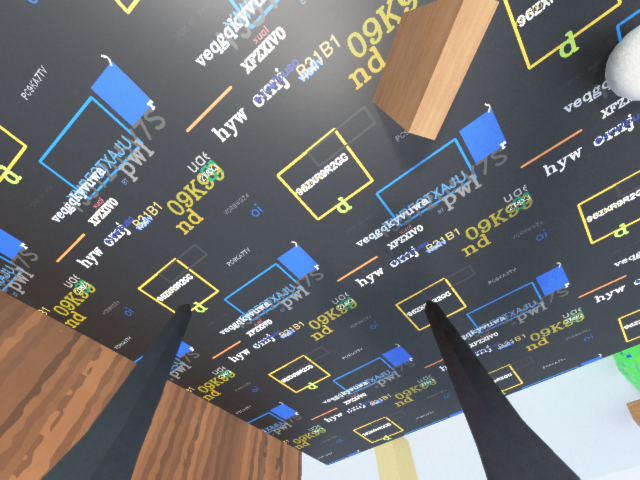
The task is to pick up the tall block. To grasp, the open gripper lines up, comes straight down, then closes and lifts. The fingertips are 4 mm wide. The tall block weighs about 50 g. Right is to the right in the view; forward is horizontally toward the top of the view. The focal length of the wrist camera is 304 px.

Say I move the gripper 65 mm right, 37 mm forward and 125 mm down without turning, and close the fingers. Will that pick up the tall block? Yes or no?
Yes

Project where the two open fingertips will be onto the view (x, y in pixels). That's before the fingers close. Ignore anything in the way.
(353, 111) and (475, 112)

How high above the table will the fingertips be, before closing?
58 mm

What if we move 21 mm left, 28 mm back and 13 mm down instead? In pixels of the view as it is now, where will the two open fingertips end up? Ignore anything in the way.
(163, 336) and (351, 333)

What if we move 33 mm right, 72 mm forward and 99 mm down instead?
(297, 41) and (455, 44)

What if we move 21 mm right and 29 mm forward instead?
(247, 228) and (521, 227)

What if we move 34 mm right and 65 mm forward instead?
(284, 75) and (637, 80)
